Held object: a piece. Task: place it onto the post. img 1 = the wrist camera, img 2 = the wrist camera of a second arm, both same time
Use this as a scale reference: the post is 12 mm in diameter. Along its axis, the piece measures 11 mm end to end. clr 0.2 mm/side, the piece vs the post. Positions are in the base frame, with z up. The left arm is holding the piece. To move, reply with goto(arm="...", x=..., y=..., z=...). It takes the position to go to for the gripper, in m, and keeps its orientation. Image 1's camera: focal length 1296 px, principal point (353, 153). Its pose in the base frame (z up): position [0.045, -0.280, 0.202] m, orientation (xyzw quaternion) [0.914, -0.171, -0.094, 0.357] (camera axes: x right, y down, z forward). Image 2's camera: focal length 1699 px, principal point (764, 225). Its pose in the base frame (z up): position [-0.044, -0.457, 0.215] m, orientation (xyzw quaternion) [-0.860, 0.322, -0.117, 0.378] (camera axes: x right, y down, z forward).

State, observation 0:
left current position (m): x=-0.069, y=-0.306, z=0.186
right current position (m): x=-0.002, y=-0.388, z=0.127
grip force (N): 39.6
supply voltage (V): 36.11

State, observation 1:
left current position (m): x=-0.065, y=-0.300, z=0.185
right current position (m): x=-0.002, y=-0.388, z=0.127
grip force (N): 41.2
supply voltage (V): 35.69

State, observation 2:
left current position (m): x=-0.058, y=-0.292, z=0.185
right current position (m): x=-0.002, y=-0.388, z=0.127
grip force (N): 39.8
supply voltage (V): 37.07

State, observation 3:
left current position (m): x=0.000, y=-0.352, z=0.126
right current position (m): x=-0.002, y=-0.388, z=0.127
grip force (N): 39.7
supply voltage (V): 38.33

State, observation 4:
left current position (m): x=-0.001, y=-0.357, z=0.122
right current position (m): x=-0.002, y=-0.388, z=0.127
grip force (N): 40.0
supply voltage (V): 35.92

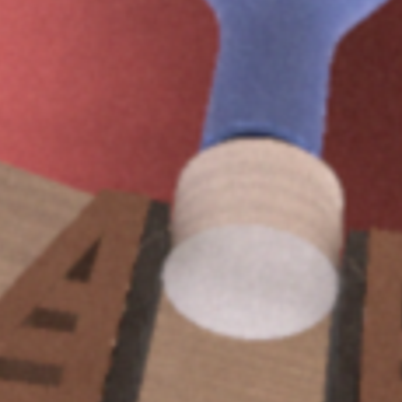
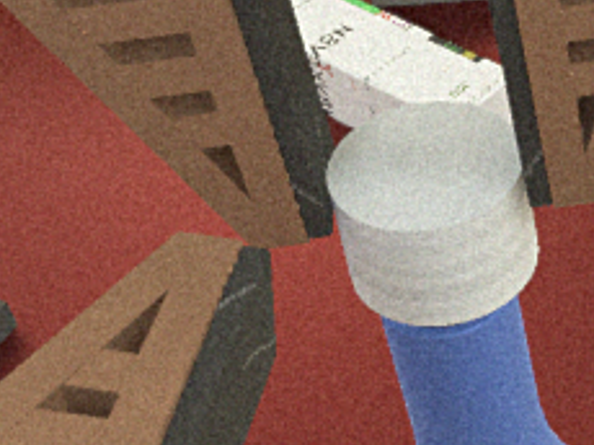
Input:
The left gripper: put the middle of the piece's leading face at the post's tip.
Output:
goto(arm="left", x=-0.001, y=-0.356, z=0.119)

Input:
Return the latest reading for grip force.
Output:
40.0 N
